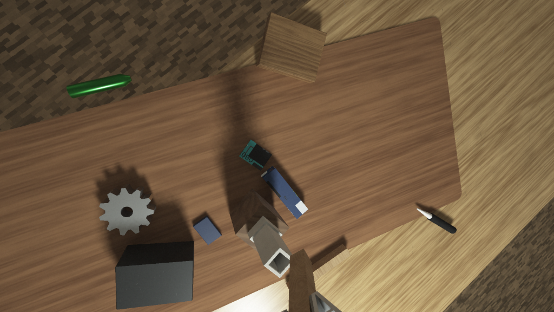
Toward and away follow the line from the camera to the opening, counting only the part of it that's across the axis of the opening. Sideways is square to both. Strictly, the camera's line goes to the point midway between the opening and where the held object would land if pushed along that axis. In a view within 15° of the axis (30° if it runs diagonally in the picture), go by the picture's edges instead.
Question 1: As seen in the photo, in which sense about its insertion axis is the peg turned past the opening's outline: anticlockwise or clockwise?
clockwise
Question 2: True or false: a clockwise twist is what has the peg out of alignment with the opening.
True
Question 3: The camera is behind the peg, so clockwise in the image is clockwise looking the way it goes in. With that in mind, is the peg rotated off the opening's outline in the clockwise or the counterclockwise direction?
It's rotated off in the clockwise direction.
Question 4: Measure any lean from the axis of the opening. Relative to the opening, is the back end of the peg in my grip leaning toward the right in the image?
No
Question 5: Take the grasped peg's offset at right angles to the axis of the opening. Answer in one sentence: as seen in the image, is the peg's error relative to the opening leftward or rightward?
Its error is rightward.
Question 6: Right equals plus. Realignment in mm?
-15.7 mm
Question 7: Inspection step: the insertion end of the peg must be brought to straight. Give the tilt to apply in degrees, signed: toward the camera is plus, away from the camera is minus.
15°
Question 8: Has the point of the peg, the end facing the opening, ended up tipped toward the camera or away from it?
Away from it
